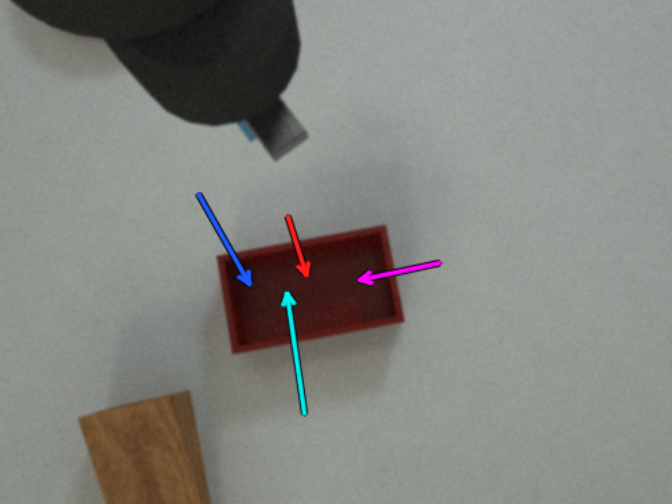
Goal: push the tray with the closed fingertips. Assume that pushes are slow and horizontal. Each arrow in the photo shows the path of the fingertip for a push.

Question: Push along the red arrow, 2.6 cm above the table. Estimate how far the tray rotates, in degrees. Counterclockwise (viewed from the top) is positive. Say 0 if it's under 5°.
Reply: 0

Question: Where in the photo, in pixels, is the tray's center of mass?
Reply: (312, 290)

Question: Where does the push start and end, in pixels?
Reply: From (288, 217) to (306, 275)
